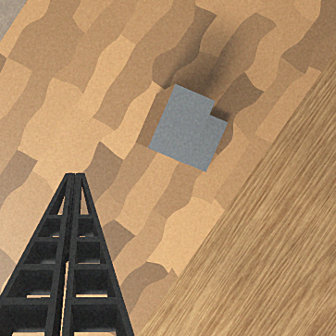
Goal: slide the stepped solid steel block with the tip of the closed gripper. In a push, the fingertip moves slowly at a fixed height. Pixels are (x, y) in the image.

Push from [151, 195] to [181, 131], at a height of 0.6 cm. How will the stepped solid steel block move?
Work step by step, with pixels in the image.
In the image, it goes mostly up.
The center of mass is at [174, 126]. Projected to the push's height, it's at [167, 126].
The push's line passes right of the center of mass.
Pushing up, right of the center of mass, turns it counterclockwise.
Answer: It slides, and turns counterclockwise by about 35° (seen from above).
